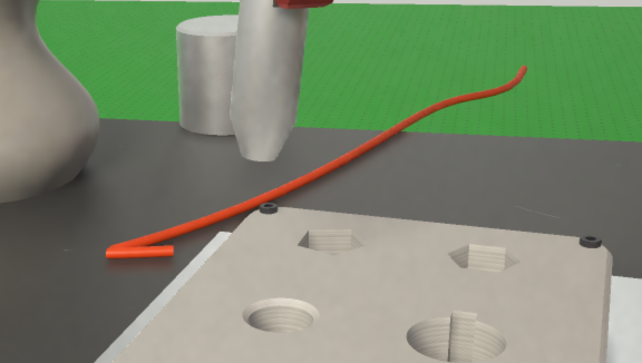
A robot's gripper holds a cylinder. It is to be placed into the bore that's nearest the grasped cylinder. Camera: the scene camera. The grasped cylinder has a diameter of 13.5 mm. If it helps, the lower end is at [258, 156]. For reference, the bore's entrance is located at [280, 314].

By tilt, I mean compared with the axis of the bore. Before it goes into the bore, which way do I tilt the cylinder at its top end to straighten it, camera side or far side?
Camera side

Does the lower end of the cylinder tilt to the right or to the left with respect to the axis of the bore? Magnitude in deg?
left, 6°

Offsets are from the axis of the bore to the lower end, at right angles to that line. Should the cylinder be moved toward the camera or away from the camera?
away from the camera

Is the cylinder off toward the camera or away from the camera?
toward the camera
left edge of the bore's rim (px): [247, 314]
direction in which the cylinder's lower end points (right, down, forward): [-0.08, 0.93, 0.36]
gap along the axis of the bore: 38 mm
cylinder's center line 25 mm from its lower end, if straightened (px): [257, 33]
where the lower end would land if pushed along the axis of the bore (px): [261, 322]
